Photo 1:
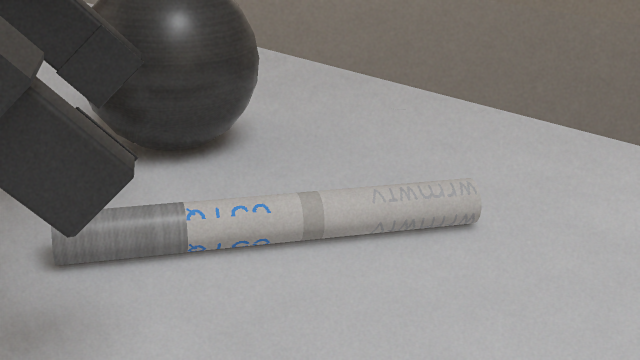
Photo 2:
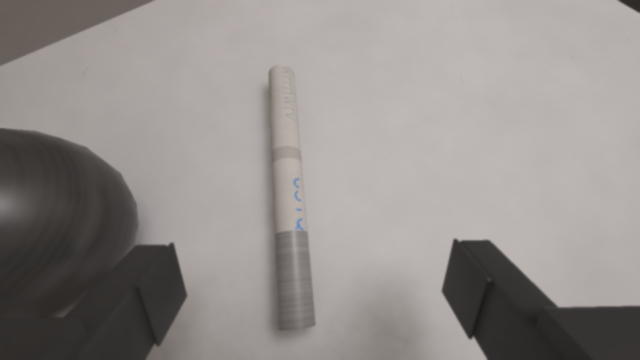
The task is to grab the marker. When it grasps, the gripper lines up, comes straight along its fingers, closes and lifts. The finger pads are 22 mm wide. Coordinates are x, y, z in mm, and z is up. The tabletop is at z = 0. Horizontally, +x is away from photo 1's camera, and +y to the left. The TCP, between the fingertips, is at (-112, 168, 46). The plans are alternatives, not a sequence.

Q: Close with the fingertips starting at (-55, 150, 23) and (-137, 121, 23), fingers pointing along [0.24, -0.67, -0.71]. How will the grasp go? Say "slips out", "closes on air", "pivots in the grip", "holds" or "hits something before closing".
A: slips out

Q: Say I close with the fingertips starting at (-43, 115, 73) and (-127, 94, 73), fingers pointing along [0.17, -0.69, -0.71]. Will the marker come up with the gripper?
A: No

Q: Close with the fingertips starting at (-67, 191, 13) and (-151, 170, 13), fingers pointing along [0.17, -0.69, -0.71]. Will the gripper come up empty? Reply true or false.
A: false
